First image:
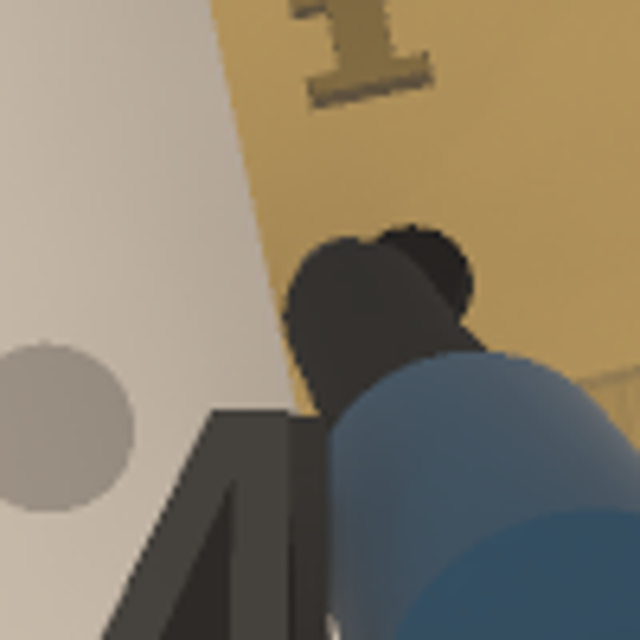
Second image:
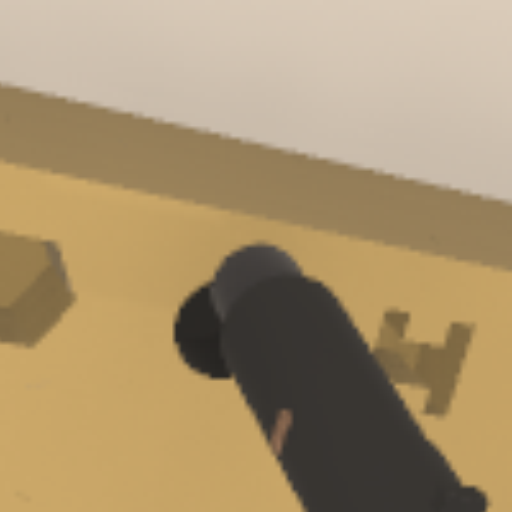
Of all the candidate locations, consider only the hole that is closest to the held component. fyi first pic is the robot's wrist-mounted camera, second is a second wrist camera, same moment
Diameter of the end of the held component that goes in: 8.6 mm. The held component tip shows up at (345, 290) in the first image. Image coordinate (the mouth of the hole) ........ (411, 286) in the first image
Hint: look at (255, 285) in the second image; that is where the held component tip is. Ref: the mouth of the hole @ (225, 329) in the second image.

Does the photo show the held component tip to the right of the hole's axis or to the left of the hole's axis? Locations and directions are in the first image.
Left
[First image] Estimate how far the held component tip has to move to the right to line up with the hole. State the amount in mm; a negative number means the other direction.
5
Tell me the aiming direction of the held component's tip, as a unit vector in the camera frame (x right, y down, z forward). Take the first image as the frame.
[-0.10, -0.23, 0.97]
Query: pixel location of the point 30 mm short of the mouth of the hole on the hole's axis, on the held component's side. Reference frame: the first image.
(427, 370)
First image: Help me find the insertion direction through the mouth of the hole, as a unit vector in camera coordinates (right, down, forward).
[0.00, -0.23, 0.97]
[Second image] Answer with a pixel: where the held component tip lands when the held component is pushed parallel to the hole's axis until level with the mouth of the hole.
(250, 279)
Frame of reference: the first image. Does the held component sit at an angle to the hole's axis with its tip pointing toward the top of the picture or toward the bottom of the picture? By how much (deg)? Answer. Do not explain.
0°
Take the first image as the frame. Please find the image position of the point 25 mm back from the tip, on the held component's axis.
(384, 359)
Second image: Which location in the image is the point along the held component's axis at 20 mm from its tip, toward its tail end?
(316, 389)
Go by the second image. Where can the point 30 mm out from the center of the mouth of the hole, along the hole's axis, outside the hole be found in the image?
(331, 464)
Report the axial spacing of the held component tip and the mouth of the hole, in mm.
2
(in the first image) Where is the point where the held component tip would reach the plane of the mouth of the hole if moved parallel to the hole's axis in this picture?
(344, 286)
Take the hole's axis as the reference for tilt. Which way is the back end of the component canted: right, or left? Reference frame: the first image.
It's canted right.
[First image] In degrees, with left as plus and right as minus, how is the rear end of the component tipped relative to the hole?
-6°
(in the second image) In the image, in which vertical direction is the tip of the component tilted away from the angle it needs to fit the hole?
Up
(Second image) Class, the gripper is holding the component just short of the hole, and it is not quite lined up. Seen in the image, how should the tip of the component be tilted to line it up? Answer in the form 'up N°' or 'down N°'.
down 5°
